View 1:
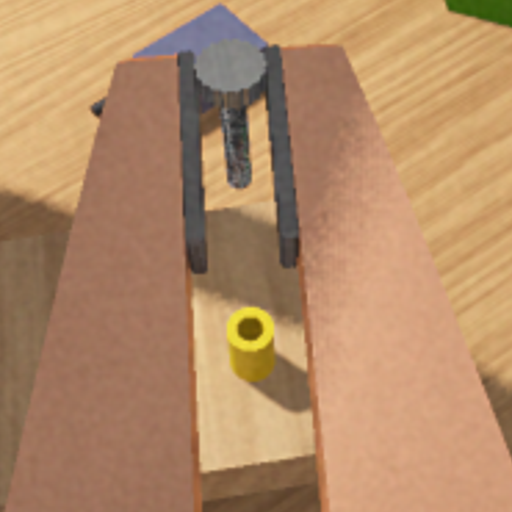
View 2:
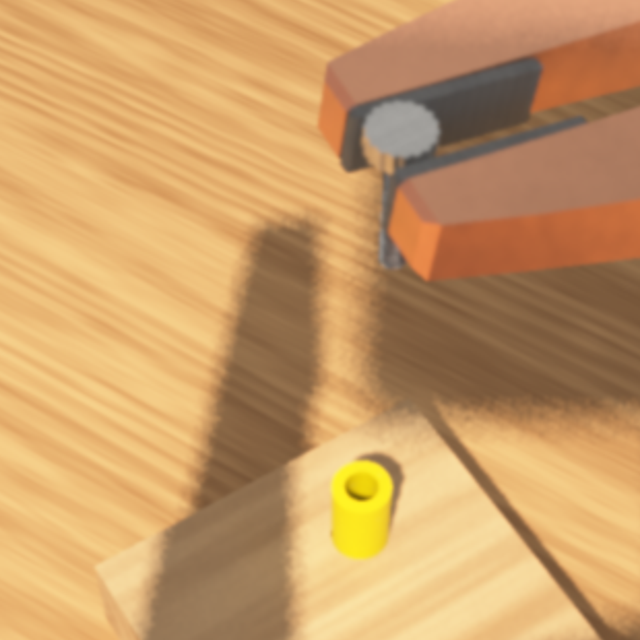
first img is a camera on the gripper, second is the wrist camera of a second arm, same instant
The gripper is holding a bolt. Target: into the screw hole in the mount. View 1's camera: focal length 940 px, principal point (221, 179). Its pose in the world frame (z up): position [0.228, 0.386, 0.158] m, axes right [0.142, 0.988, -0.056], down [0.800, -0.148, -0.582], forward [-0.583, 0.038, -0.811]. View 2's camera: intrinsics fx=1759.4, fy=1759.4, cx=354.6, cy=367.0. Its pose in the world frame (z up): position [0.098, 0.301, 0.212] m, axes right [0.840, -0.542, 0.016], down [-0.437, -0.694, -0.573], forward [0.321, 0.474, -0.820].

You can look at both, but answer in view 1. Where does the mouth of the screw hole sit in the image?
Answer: (250, 328)
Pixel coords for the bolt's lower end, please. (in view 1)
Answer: (239, 179)
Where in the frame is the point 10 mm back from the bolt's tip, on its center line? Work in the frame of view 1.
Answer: (235, 126)
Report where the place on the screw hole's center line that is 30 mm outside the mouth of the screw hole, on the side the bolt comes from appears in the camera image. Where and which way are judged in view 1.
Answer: (243, 223)
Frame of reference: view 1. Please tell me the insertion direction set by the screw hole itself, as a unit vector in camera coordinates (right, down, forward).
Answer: [0.06, 0.58, 0.81]
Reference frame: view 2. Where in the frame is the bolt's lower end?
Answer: (392, 259)
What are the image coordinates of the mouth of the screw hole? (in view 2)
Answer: (361, 486)
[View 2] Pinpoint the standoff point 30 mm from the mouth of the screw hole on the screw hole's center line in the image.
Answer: (366, 344)
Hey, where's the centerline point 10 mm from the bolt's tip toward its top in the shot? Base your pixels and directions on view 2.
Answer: (396, 196)
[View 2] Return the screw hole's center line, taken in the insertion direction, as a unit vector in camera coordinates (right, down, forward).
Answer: [-0.02, 0.57, 0.82]
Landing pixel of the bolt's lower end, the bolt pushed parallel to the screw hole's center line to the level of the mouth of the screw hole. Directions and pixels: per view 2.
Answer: (381, 478)
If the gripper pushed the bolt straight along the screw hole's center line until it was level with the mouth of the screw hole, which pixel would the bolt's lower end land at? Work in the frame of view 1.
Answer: (250, 344)
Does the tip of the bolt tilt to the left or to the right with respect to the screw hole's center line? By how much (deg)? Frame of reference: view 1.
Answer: 0°
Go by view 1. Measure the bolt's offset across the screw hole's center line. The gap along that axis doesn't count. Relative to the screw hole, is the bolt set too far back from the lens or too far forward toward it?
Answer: Too far forward toward the lens, 2.7 mm.
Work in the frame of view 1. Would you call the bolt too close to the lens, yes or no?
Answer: Yes
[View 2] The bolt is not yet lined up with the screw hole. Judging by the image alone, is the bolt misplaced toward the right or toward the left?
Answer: Toward the right
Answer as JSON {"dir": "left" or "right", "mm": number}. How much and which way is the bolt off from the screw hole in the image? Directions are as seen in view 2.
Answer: {"dir": "right", "mm": 2.4}
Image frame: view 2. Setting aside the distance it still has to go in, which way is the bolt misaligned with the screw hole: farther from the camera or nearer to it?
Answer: Farther
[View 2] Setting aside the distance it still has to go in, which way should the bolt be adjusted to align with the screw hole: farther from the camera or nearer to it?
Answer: Nearer
